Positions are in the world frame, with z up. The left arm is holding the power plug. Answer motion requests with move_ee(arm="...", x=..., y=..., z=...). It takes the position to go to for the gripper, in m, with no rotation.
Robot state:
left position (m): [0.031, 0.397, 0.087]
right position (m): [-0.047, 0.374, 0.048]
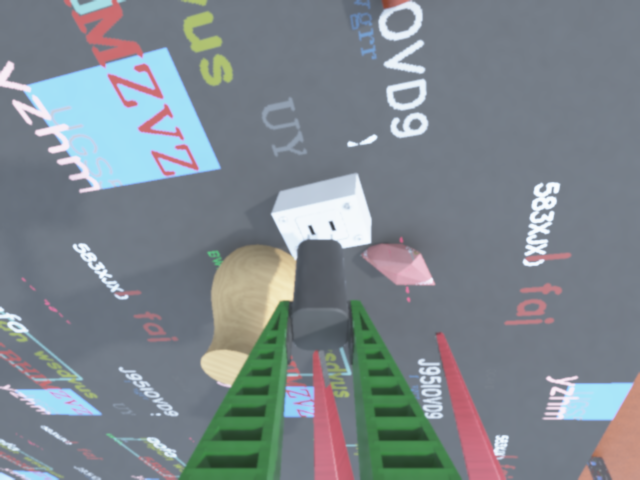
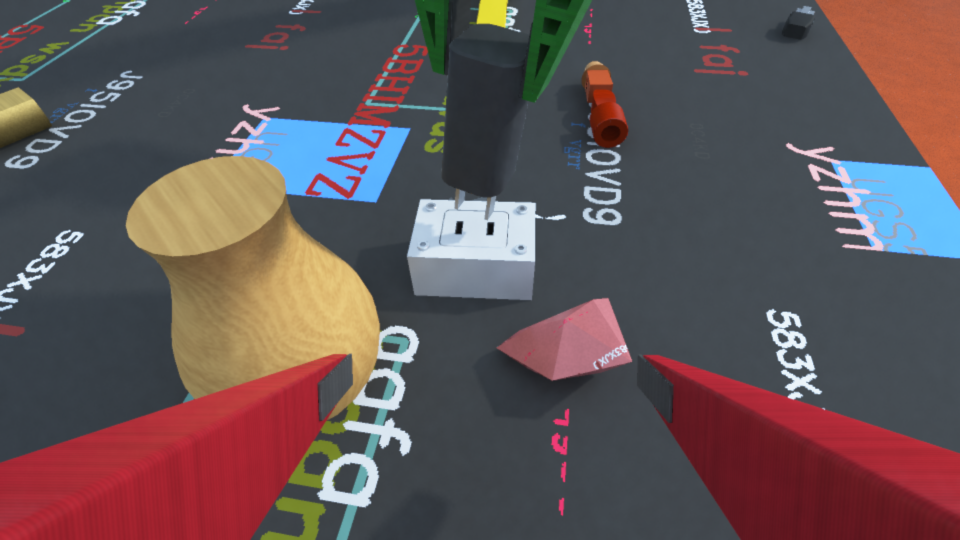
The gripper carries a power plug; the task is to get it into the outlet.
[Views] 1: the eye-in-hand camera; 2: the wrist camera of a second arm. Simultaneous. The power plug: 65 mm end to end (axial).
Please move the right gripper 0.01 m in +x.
move_ee(arm="right", x=-0.037, y=0.374, z=0.048)

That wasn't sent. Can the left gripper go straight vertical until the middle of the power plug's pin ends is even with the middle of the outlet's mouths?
move_ee(arm="left", x=0.031, y=0.397, z=0.078)
